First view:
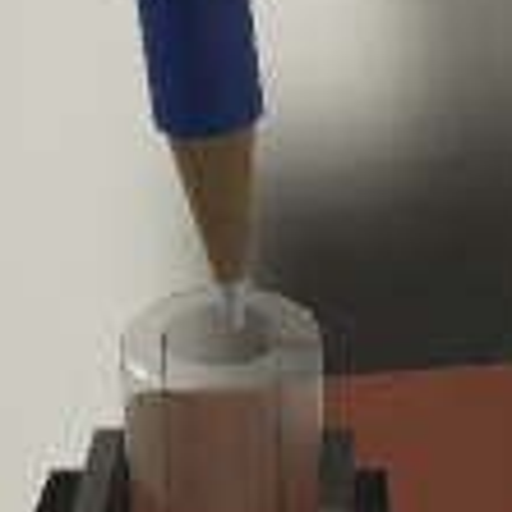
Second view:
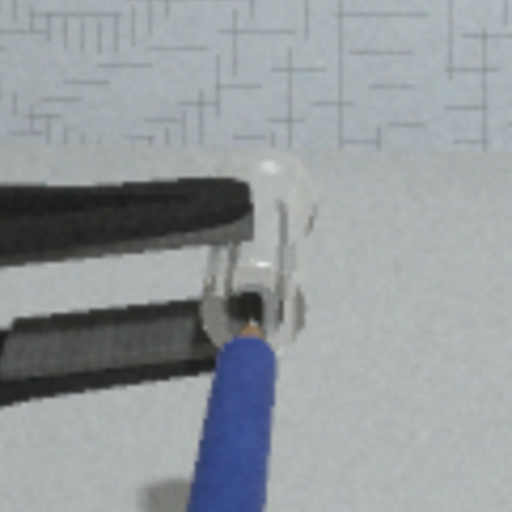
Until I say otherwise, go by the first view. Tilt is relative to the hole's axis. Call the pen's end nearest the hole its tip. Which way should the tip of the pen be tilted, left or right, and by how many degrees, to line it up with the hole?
Left, 5 degrees
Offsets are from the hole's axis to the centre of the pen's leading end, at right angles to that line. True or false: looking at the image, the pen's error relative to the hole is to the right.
True
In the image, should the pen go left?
Yes
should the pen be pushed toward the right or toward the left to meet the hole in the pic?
toward the left
